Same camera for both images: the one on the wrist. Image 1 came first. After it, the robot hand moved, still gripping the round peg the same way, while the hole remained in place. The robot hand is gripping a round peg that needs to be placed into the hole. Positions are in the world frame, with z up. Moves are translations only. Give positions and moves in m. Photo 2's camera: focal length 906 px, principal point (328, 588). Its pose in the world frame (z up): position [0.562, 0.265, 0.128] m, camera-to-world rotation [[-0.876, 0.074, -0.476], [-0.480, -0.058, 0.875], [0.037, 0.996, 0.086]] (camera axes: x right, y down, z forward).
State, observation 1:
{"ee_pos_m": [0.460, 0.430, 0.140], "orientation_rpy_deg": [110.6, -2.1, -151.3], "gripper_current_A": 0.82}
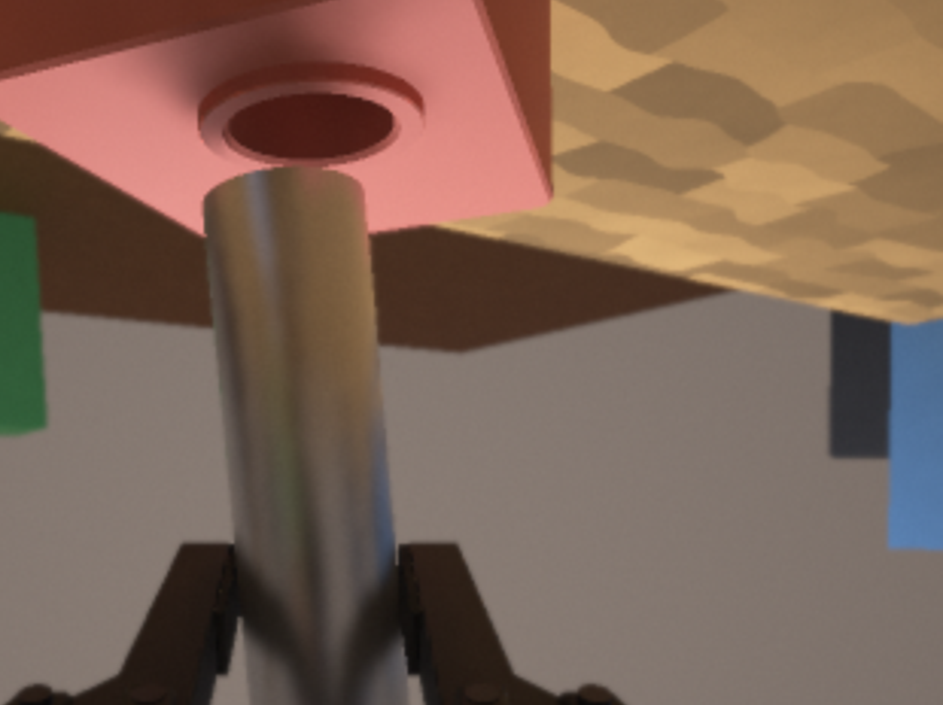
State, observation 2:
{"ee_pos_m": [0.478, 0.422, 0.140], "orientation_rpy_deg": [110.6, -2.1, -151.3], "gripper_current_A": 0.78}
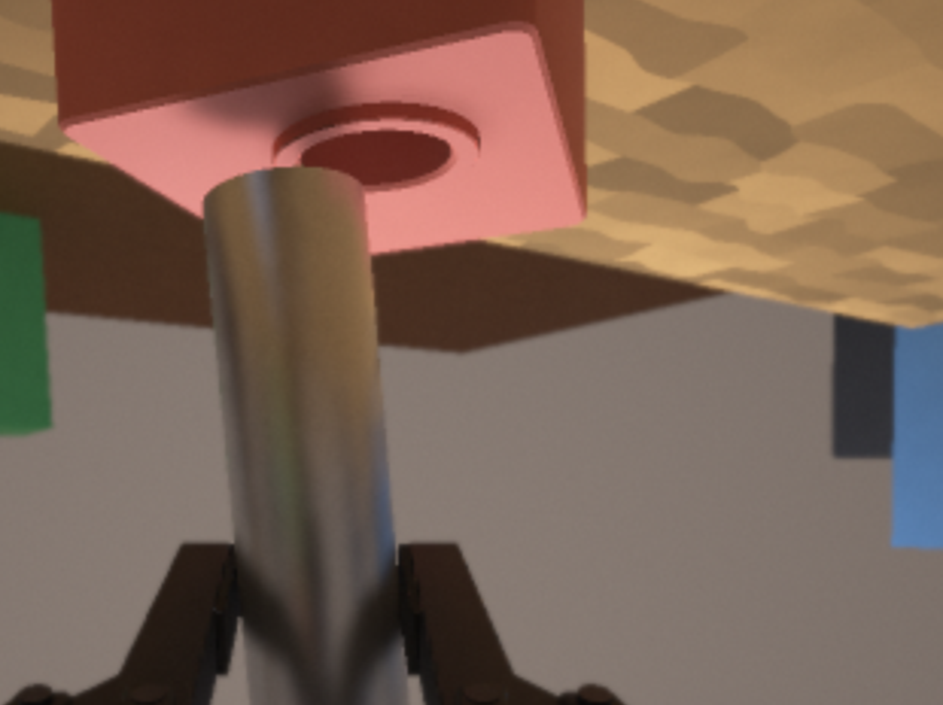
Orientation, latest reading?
[110.6, -2.1, -151.3]
